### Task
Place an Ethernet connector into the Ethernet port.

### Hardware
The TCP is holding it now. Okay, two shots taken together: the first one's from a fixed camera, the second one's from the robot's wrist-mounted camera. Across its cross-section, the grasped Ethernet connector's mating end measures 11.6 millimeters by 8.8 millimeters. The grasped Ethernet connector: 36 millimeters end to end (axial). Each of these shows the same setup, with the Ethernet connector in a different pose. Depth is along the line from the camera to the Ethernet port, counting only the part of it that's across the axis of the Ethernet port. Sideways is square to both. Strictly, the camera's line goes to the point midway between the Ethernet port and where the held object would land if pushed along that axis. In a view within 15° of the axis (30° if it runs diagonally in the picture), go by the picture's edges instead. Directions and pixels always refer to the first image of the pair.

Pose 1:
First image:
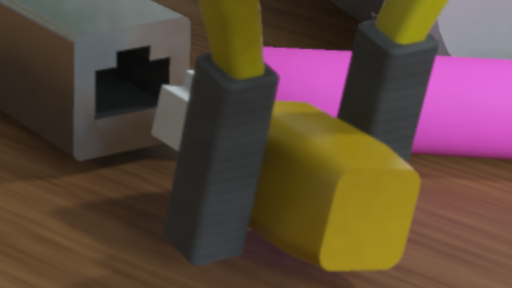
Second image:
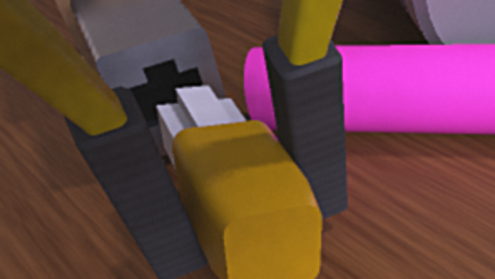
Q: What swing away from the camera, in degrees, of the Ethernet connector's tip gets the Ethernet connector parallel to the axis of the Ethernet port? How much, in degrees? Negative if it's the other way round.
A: +1

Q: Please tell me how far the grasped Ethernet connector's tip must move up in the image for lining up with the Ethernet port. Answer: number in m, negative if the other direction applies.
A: -0.0012

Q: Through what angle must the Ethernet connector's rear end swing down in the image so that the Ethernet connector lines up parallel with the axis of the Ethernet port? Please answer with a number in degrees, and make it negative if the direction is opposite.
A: -2
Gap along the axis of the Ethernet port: 0.0120 m

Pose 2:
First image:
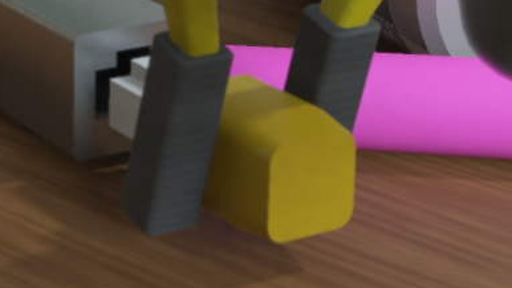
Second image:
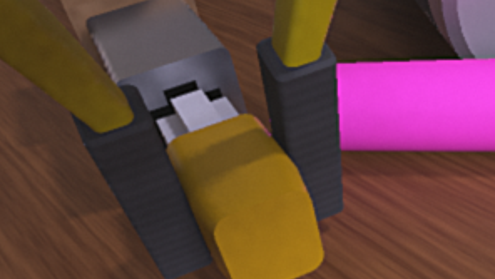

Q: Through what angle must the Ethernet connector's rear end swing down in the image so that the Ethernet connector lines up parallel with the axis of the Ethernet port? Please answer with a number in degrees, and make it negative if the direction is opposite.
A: 0
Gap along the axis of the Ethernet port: 0.0028 m

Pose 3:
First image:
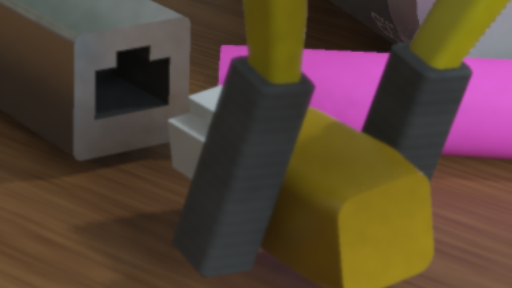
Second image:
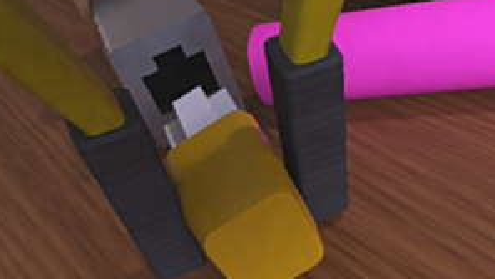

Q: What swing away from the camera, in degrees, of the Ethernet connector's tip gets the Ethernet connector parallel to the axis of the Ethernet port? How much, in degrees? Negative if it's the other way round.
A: -1

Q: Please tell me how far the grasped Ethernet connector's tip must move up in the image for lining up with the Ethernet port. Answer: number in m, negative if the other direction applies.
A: 0.0000

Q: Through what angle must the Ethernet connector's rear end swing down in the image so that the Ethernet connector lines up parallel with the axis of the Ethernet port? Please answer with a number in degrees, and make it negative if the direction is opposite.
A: -1
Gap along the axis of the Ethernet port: 0.0176 m

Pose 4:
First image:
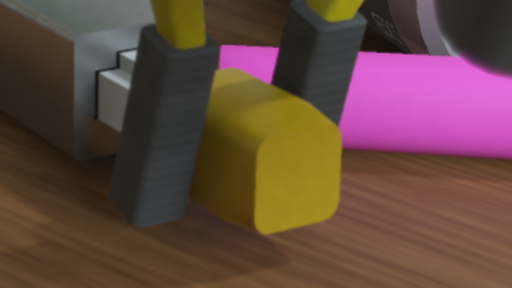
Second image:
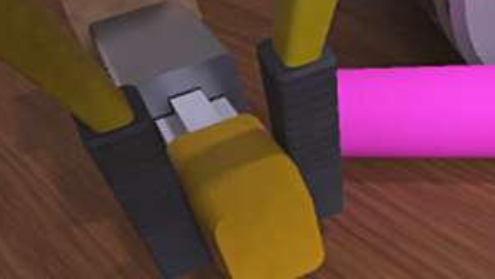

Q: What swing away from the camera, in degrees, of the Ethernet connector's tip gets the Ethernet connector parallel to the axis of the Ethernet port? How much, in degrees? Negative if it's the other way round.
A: 0

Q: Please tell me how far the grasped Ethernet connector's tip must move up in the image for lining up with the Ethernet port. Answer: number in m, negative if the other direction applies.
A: -0.0001

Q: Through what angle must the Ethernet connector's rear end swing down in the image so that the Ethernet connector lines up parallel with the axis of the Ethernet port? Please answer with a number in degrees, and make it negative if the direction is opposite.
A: 0
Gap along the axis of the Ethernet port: 0.0004 m

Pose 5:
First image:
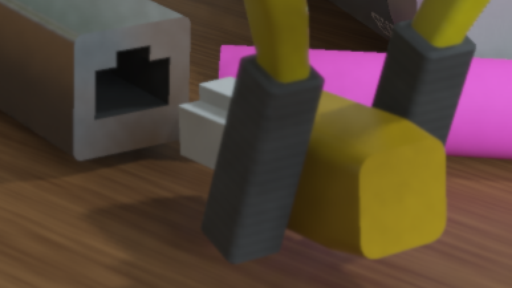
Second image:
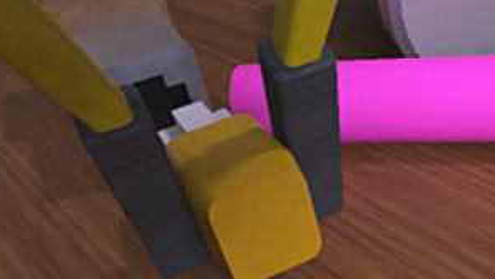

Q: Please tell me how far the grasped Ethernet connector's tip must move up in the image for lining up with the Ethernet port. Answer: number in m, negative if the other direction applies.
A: -0.0015

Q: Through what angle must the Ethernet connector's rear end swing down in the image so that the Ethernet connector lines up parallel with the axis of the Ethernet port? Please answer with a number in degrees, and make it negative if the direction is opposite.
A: +4
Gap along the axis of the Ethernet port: 0.0146 m

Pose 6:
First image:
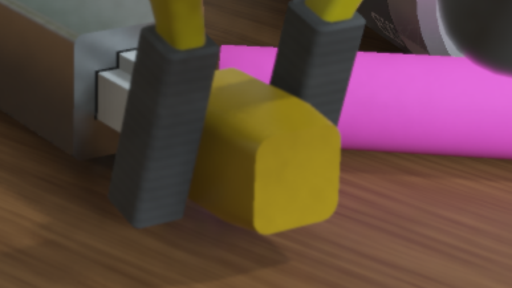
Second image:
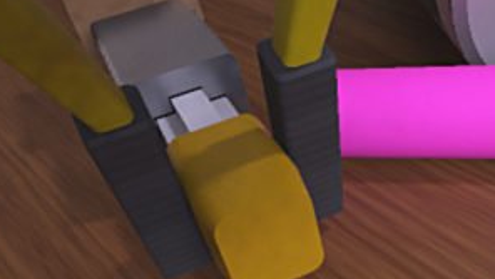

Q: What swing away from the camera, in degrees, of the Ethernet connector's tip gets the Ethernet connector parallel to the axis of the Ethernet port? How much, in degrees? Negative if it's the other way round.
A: 0

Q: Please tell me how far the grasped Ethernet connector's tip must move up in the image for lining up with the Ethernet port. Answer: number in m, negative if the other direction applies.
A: 0.0000

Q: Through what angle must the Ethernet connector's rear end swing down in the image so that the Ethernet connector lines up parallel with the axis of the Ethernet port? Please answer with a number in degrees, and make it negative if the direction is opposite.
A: 0
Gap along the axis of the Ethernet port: 0.0002 m
